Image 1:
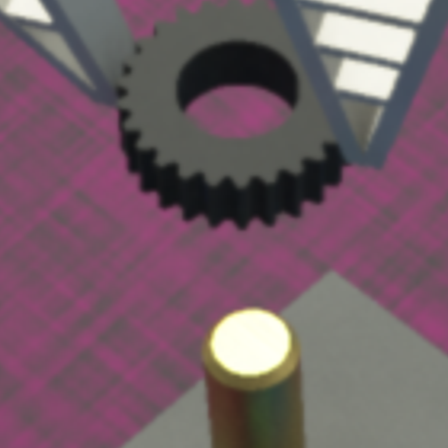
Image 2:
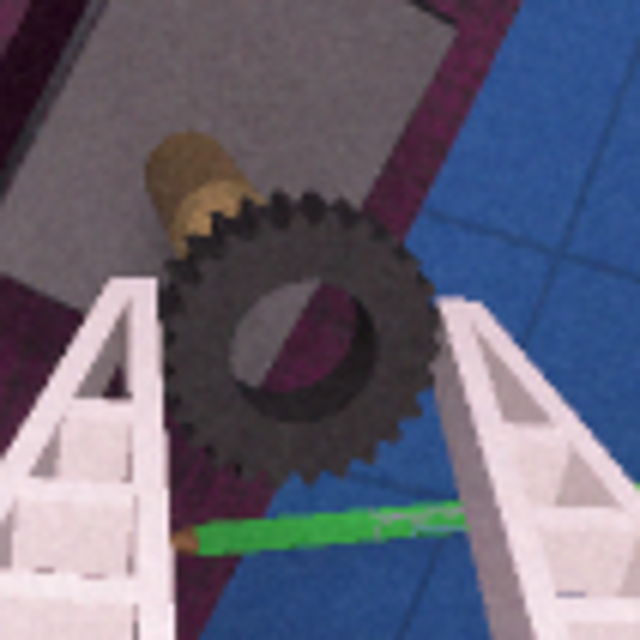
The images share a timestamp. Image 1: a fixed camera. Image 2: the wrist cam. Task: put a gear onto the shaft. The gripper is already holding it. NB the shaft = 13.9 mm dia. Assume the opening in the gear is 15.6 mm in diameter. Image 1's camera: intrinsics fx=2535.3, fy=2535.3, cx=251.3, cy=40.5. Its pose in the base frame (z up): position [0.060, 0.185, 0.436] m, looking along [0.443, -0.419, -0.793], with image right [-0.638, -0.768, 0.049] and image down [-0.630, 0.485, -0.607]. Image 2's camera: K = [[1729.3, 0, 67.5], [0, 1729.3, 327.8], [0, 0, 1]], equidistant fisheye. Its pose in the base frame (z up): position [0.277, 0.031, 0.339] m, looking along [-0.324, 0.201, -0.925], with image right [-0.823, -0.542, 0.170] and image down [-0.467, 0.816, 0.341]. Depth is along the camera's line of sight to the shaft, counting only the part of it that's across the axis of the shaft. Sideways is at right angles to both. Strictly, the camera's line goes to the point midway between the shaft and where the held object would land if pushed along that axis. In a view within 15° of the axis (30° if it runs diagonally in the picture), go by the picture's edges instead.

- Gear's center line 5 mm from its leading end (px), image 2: (295, 339)
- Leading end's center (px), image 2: (284, 324)
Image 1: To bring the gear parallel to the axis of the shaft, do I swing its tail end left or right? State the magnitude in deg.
Left, 2°
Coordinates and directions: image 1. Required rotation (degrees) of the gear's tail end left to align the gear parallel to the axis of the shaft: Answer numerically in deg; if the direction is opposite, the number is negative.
2
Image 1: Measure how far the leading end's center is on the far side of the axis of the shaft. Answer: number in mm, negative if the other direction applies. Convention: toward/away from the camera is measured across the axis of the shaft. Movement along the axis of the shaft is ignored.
1
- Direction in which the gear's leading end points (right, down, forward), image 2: [-0.11, -0.33, 0.94]
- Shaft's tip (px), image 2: (225, 235)
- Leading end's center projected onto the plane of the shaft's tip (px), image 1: (253, 337)
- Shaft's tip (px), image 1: (250, 342)
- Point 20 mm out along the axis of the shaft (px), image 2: (249, 274)
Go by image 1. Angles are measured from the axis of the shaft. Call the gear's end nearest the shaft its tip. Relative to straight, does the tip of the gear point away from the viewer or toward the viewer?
away
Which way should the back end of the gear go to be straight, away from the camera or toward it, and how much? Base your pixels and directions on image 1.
Away from the camera, 4 degrees.
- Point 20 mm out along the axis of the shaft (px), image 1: (244, 254)
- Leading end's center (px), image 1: (238, 133)
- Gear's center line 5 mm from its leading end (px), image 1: (238, 109)
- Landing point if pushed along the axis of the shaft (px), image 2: (226, 229)
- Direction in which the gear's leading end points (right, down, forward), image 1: [0.01, 0.63, 0.77]
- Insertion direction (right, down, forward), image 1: [0.04, 0.68, 0.73]
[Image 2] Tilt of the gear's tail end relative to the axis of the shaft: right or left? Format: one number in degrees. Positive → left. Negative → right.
-1
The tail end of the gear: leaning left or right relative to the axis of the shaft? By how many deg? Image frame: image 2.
Right, 1°
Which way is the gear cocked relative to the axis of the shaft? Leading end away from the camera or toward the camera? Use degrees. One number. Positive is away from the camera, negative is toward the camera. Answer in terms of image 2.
-4
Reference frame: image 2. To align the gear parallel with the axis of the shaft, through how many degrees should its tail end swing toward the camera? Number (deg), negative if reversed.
4
